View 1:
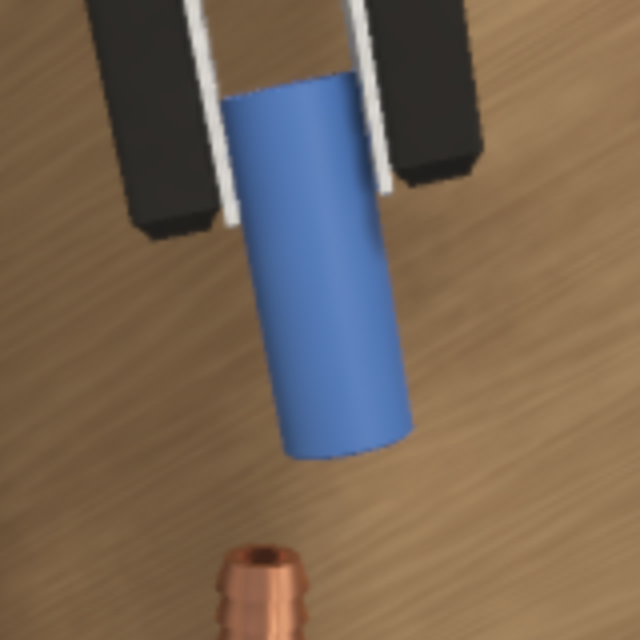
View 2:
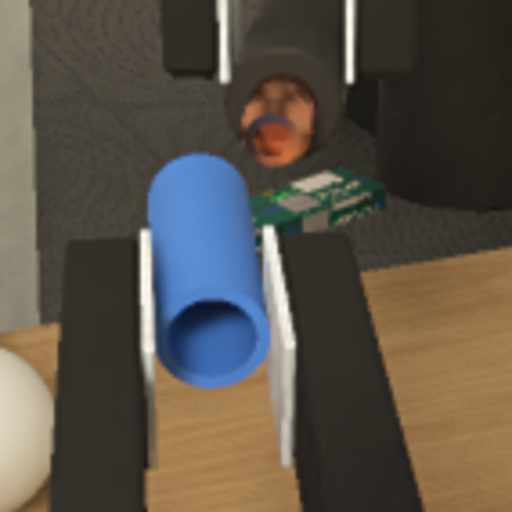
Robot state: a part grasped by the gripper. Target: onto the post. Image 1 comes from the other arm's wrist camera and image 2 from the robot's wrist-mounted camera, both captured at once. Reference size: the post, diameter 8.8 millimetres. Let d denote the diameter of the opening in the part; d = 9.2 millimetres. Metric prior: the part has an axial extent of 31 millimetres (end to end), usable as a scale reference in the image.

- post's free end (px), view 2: (272, 139)
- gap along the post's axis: 0.0094 m
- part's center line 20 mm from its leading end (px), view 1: (310, 218)
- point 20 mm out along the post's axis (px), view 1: (265, 335)
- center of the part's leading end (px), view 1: (348, 442)
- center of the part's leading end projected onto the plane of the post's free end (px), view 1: (345, 541)
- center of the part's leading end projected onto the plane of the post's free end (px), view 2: (209, 168)
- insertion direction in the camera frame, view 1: [0.01, 0.91, 0.41]
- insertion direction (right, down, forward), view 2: [0.20, -0.41, 0.89]

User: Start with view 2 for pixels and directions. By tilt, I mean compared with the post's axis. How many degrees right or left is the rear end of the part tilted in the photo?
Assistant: 12° right.

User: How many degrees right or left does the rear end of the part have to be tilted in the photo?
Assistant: 12° left.
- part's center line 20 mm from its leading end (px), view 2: (206, 283)
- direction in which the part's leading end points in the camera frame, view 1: [0.20, 0.92, 0.34]
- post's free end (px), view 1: (262, 556)

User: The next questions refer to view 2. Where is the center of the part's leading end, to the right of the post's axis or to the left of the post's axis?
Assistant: left

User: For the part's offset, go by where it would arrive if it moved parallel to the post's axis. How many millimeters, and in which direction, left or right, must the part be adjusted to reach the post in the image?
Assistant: 6.1 mm, right

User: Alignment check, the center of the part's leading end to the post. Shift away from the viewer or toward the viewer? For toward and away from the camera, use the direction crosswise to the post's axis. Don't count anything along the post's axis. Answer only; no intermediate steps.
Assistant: toward
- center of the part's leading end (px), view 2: (198, 199)

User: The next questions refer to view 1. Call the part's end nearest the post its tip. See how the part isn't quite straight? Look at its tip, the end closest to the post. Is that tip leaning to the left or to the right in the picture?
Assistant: Right
